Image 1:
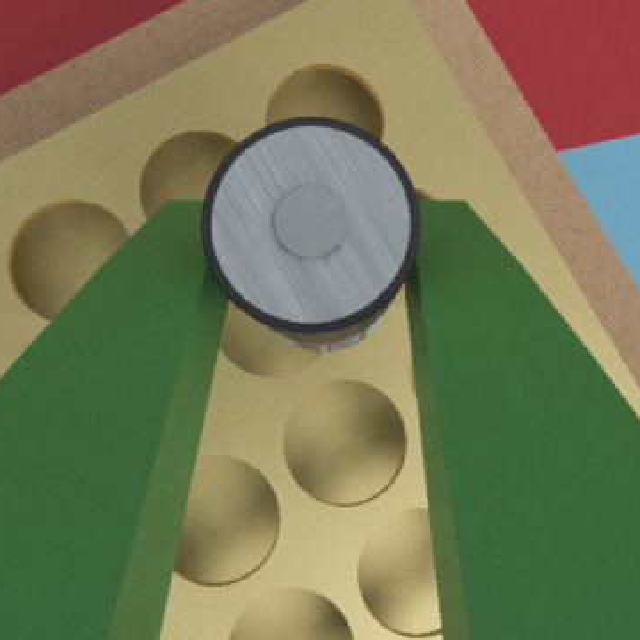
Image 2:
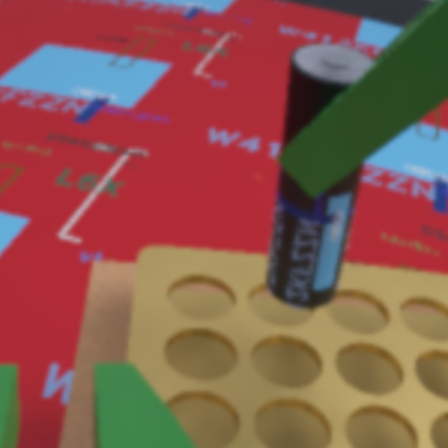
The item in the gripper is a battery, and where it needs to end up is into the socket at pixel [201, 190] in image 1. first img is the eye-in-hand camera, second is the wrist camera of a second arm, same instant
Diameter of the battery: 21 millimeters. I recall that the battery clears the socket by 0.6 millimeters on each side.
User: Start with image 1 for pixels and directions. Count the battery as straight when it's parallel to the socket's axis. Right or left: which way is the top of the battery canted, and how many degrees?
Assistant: Left, 6 degrees

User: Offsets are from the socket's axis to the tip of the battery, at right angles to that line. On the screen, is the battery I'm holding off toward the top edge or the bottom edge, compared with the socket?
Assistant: bottom

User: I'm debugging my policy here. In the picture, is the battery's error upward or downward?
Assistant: Downward

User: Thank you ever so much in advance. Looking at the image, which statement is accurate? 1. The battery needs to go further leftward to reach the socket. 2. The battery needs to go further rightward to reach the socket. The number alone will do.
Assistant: 1

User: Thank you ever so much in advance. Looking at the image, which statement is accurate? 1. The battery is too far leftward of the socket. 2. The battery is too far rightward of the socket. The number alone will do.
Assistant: 2
